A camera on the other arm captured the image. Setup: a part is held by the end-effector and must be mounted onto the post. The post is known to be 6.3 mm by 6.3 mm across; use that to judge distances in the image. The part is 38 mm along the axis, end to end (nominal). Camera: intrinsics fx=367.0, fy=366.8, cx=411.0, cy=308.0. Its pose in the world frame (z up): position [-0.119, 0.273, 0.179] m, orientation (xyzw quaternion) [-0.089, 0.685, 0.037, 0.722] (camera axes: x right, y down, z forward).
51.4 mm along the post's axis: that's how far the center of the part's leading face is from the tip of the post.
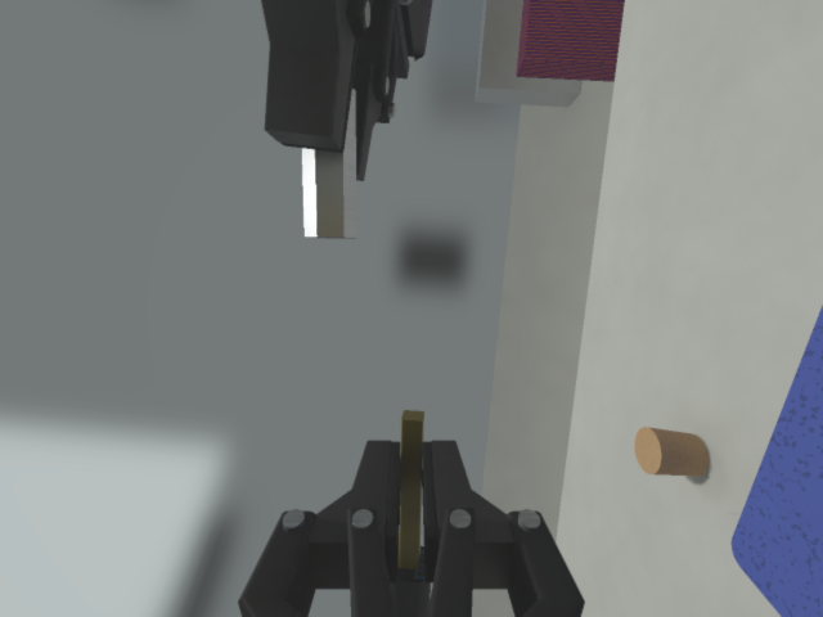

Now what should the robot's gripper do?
Turn the part 13 degrees counterclockwise, as seen from its back end. Shift the part 23.5 mm right and 3.7 mm closer to the camera. Then guide it straight on.

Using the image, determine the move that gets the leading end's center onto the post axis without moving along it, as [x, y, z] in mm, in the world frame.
[0.1, -1.2, -23.8]

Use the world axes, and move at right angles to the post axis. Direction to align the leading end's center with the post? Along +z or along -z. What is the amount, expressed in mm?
-z, 23.8 mm

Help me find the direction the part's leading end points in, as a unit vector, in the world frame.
[0.00, 1.00, -0.05]

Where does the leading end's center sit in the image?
[330, 238]

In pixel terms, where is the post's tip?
[413, 415]

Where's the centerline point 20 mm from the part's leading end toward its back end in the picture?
[329, 162]

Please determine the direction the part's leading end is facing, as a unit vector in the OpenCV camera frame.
[-0.02, 0.98, 0.18]

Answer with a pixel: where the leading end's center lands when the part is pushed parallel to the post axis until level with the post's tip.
[334, 411]
